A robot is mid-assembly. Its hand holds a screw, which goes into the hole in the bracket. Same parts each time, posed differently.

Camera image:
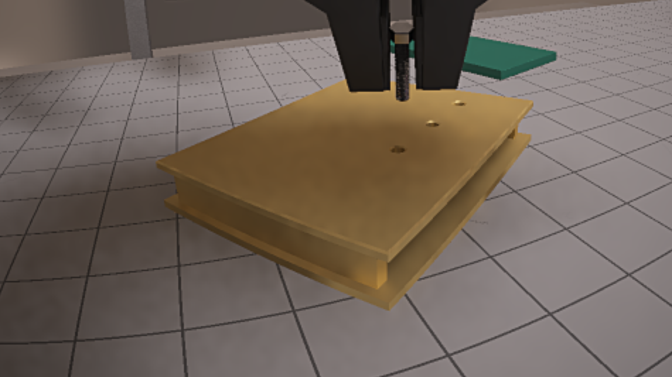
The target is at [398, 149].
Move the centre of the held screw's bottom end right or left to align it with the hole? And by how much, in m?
0.0012 m left
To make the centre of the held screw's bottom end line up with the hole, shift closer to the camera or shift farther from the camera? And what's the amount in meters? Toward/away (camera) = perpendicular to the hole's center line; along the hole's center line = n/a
0.0000 m
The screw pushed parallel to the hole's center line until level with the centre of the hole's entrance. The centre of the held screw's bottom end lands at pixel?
[403, 149]

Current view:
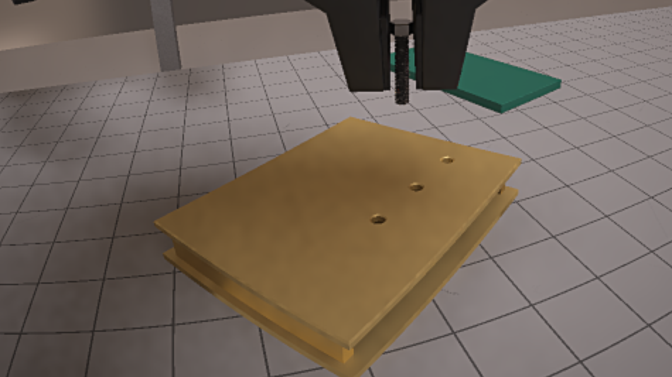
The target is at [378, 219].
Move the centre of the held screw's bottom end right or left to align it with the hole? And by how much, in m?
0.0058 m left
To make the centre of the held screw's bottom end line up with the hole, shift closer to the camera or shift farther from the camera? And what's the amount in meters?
0.0001 m farther
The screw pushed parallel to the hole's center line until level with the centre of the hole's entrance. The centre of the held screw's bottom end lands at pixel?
[403, 218]

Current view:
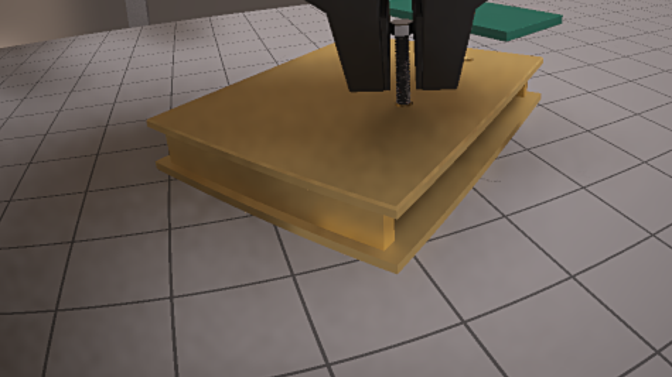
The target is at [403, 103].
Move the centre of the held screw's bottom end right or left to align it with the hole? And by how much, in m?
0.0000 m
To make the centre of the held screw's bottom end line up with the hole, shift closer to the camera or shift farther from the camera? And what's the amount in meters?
0.0000 m
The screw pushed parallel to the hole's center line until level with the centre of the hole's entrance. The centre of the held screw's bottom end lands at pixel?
[403, 103]

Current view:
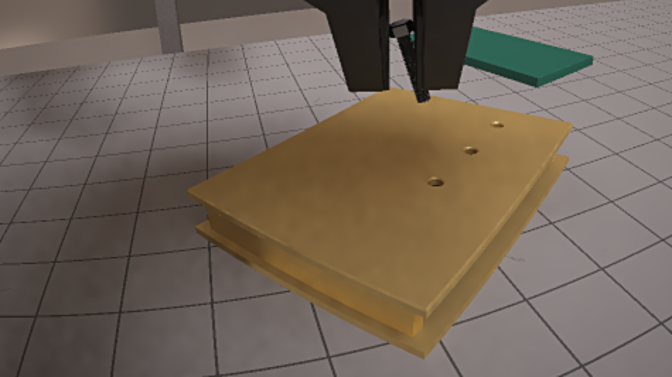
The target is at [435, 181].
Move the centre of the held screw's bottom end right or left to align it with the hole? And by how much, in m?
0.0026 m right
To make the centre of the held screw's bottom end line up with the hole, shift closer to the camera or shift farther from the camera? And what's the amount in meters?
0.0028 m closer
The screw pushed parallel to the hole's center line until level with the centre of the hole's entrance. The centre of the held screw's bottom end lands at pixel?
[423, 175]

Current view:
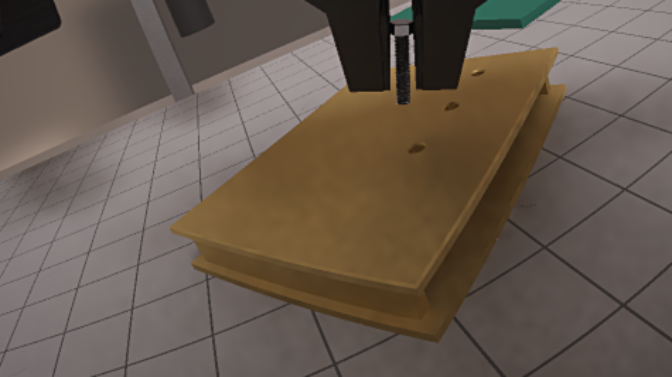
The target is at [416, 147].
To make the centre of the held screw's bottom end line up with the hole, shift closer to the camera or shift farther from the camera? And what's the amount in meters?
0.0089 m closer
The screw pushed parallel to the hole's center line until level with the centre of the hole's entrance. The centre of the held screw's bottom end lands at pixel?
[412, 128]

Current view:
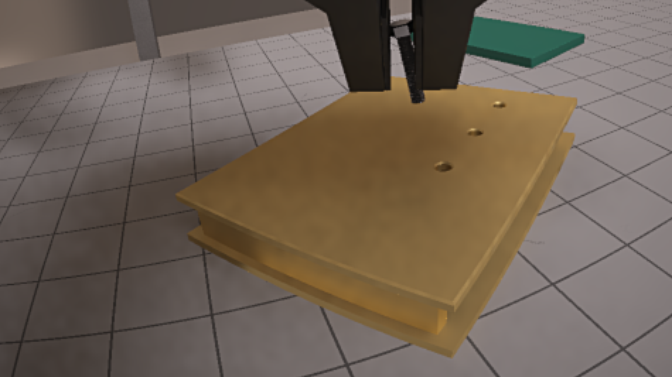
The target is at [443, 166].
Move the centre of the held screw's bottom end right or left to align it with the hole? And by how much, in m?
0.0044 m right
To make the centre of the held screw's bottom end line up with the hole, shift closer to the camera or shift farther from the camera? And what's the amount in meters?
0.0080 m closer
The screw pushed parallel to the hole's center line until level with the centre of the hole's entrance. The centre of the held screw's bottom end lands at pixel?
[421, 148]

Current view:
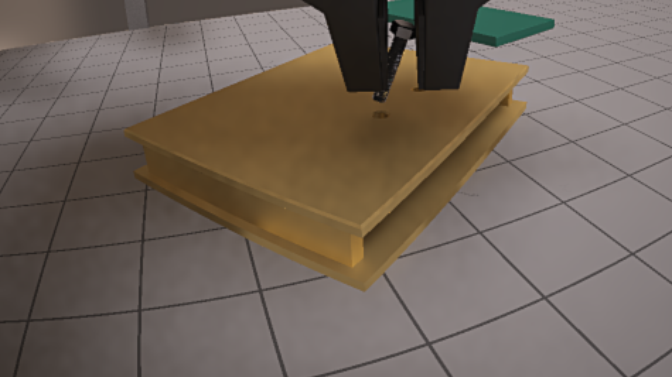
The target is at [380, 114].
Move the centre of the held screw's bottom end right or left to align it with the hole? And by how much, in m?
0.0002 m right
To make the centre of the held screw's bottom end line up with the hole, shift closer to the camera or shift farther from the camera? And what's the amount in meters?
0.0030 m closer
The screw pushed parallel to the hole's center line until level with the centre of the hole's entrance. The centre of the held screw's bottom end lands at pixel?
[379, 108]

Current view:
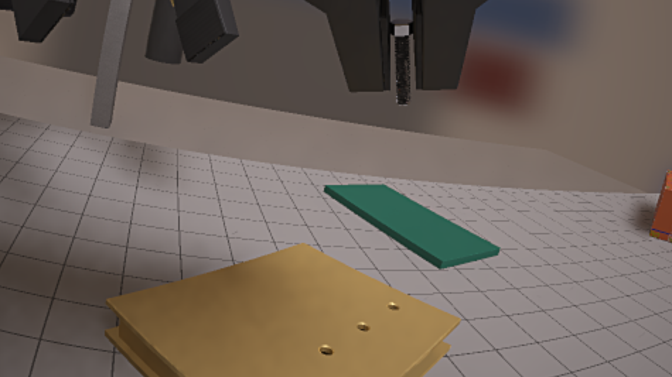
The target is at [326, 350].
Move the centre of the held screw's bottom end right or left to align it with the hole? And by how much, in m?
0.0023 m left
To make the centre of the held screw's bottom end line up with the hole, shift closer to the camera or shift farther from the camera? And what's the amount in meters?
0.0001 m farther
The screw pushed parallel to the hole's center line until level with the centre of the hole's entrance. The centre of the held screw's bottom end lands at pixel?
[335, 352]
